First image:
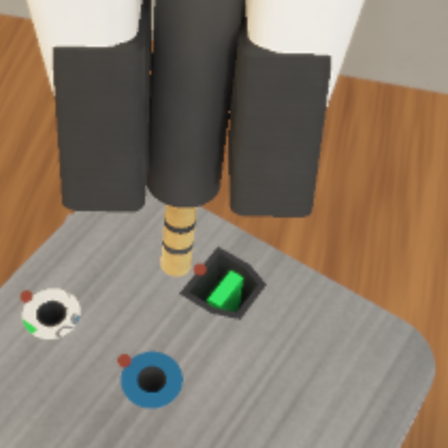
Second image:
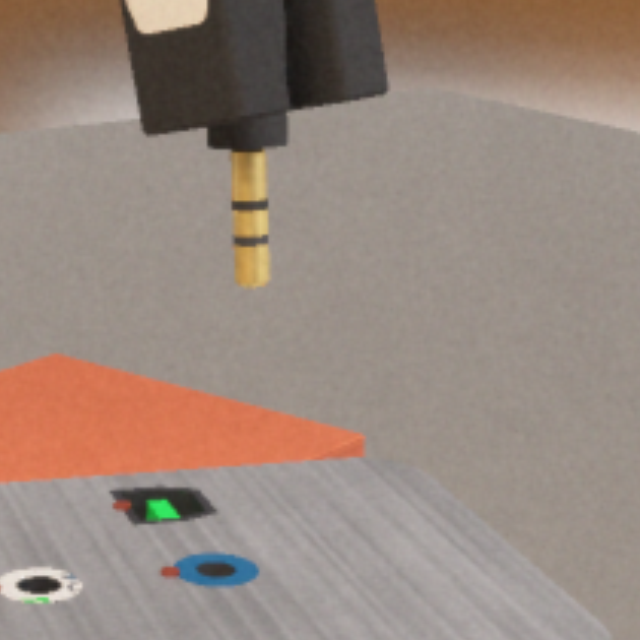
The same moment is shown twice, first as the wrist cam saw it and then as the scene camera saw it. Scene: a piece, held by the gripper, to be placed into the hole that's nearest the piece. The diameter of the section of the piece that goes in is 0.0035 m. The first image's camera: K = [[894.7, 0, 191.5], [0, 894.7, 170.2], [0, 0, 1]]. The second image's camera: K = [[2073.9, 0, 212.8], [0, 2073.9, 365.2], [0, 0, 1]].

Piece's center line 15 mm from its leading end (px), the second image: (247, 135)
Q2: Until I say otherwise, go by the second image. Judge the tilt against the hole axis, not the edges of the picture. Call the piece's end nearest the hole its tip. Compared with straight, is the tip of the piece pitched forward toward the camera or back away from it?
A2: The tip is pitched forward toward the camera.
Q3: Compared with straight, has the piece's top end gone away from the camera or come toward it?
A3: Away
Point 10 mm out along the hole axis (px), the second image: (219, 479)
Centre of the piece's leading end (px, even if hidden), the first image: (175, 267)
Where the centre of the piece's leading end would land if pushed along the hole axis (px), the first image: (173, 385)
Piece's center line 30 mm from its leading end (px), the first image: (194, 58)
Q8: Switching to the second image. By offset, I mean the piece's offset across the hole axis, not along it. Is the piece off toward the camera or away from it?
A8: away
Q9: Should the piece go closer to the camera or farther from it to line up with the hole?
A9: Closer
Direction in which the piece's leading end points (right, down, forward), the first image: [-0.07, 0.73, 0.68]
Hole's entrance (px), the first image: (151, 379)
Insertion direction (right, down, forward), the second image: [-0.04, 0.96, 0.29]
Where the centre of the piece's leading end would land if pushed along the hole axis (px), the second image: (240, 563)
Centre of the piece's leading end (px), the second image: (252, 285)
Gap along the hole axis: 30 mm
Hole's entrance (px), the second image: (216, 569)
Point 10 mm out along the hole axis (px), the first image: (151, 345)
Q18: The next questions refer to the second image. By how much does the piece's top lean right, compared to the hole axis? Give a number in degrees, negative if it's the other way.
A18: -4
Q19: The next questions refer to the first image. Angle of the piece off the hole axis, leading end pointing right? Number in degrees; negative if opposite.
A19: -3
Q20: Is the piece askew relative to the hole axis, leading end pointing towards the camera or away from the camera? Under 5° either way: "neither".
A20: Towards
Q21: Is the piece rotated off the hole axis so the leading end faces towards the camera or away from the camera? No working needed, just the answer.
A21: Towards
